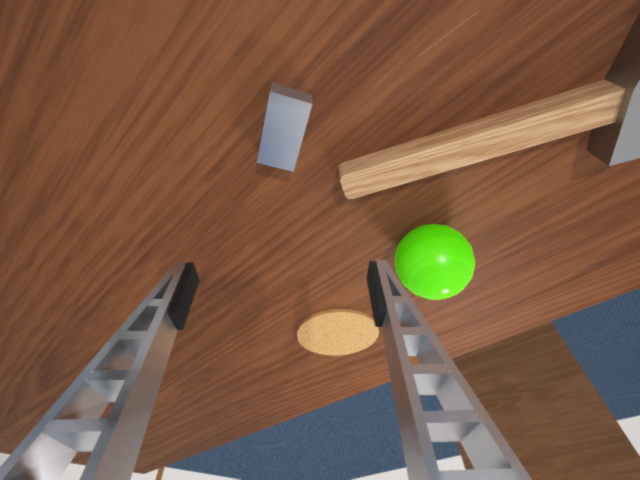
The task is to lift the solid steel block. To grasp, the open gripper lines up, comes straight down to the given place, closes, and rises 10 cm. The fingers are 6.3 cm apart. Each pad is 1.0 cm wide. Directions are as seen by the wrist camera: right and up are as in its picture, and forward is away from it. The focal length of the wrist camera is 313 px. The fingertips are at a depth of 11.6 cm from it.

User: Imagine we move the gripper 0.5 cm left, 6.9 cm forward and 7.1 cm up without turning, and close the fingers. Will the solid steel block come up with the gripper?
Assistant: Yes.

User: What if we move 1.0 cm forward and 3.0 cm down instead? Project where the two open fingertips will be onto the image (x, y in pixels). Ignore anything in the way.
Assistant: (205, 343) and (362, 341)

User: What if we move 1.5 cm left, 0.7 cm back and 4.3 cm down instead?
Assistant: (146, 397) and (328, 393)
